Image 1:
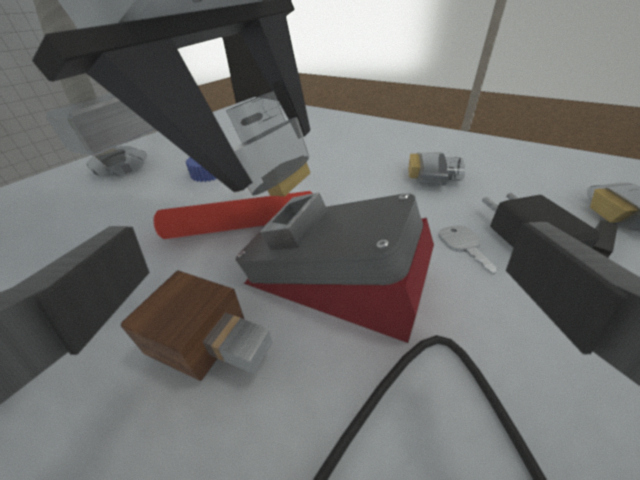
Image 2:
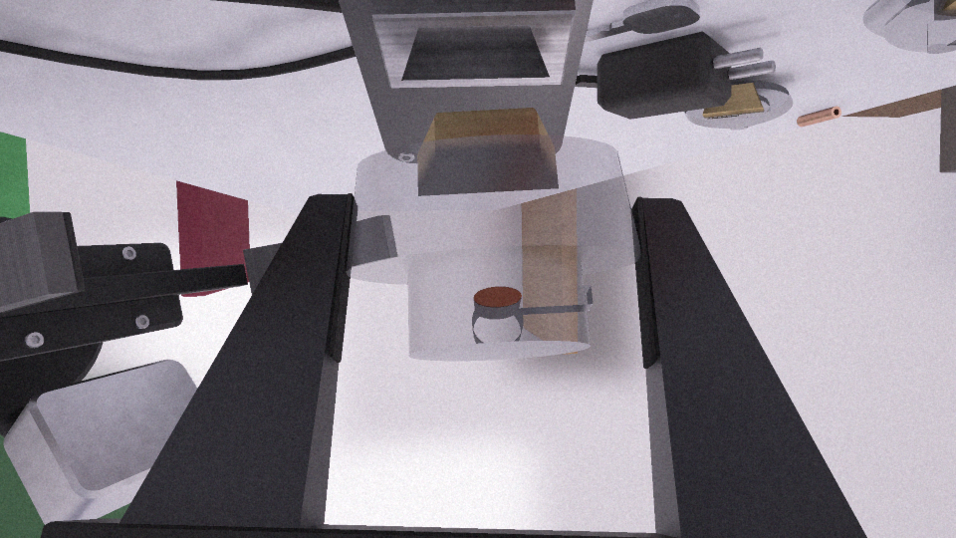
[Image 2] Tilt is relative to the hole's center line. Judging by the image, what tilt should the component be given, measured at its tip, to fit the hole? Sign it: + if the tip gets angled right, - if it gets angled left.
2°
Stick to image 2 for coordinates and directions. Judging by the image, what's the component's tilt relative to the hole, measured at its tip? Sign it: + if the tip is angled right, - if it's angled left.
-2°
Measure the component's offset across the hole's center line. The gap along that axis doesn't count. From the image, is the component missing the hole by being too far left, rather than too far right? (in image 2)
No
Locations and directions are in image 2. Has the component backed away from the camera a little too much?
Yes
